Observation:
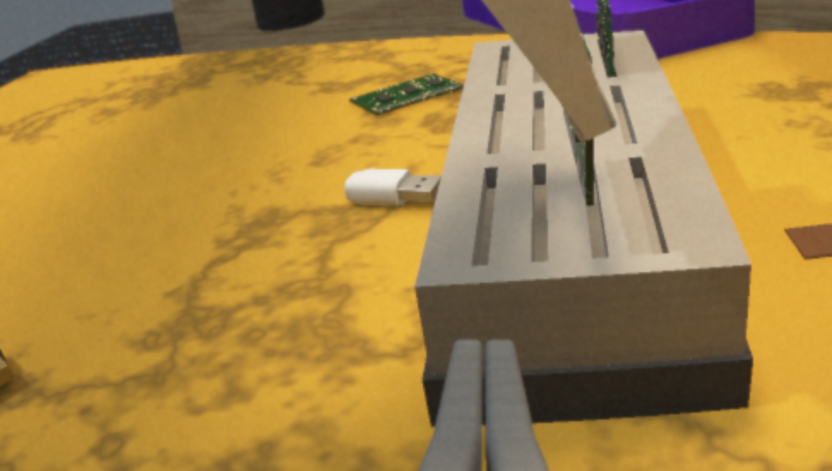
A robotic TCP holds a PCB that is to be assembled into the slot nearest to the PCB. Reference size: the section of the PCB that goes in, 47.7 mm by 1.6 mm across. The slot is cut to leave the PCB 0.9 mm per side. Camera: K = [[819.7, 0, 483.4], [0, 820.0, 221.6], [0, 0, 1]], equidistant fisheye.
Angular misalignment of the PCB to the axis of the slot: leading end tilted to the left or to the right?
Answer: left
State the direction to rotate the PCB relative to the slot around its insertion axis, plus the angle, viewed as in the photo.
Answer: clockwise, 3.5°
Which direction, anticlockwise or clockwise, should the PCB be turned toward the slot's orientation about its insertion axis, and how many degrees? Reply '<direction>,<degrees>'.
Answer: clockwise,3.5
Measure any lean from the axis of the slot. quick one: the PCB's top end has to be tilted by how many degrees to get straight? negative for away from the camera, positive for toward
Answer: -1.6°
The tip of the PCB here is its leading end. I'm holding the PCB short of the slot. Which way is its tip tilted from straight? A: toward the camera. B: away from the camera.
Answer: B
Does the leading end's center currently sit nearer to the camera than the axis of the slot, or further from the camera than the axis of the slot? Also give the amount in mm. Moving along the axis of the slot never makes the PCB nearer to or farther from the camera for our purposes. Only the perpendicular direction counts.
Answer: nearer, 2 mm
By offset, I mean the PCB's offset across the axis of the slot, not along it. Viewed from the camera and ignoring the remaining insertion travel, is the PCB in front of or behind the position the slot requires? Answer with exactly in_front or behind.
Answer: in_front
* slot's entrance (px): [593, 203]
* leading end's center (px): [577, 155]
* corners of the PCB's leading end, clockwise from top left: [563, 116], [570, 115], [593, 205], [585, 205]
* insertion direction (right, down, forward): [0.11, 0.88, 0.46]
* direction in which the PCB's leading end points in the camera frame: [0.07, 0.87, 0.49]
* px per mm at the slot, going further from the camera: 2.0
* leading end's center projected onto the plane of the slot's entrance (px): [580, 207]
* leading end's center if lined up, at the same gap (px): [590, 151]
